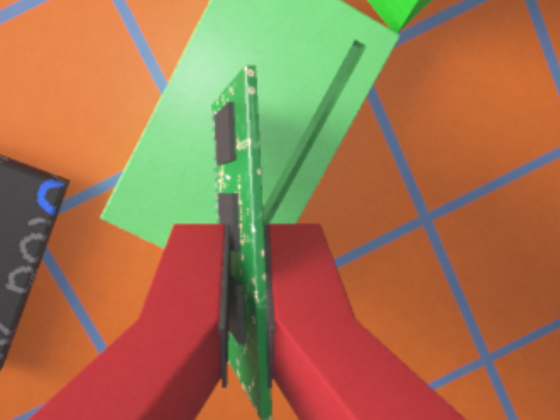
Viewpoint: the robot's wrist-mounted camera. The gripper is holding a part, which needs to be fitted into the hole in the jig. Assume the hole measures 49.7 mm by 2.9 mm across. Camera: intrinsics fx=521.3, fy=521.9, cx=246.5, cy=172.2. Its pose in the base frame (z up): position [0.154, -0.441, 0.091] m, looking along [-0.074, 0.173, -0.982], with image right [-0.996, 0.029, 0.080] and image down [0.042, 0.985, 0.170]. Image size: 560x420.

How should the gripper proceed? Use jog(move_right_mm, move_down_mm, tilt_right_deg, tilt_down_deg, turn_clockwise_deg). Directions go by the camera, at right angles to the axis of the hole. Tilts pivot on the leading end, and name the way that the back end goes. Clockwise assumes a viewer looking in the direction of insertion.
jog(17.3, -14.2, -7, 12, 29)

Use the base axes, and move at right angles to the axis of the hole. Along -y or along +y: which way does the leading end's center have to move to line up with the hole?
-y

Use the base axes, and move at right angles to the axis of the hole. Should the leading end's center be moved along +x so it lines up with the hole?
No

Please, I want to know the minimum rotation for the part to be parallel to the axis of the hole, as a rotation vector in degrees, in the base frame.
[-12, 8, 0]

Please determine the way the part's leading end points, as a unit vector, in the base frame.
[0.13, 0.20, -0.97]

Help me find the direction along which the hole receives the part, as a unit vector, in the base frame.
[0.00, 0.00, -1.00]
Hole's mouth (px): (302, 150)
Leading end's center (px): (220, 226)
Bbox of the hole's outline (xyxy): [240, 39, 367, 255]
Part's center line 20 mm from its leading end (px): (239, 233)
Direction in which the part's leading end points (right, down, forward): [-0.21, 0.04, 0.98]
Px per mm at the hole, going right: 4.7

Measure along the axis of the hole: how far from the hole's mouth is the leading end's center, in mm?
Hard to tell when looking along the axis: roughly 2 to 14 mm. A look from the side would settle it.
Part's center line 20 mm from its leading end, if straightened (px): (224, 260)
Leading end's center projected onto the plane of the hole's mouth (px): (219, 218)
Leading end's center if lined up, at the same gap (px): (307, 154)
